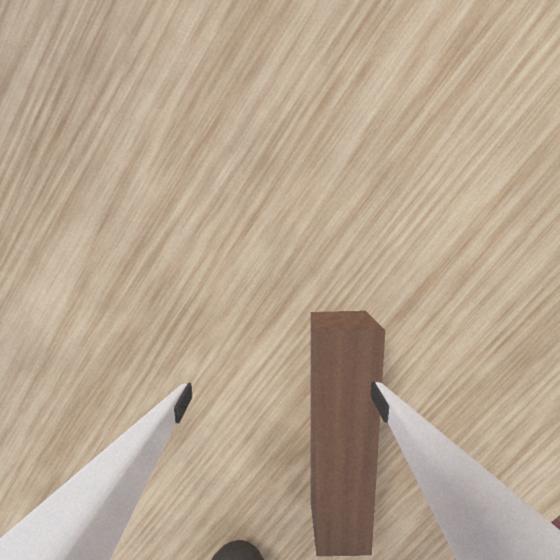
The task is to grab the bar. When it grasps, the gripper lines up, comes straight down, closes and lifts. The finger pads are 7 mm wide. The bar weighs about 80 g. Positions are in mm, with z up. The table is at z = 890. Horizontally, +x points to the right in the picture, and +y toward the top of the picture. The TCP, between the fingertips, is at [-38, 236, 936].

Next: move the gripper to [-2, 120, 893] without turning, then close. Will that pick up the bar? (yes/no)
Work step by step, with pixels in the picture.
Open fingertips: [277, 503] and [389, 502]
Their height above the table: 3 mm
Way in: clear.
The fingers overlap it by 27 mm from their tips.
Width at the pads: 32 mm
Once gripped, the pads press on it head-on.
Weight: about 80 g
Center of mass: [341, 433], 65 mm horizontally from the middle of where it's gripped
The pads can hold that.
Answer: yes
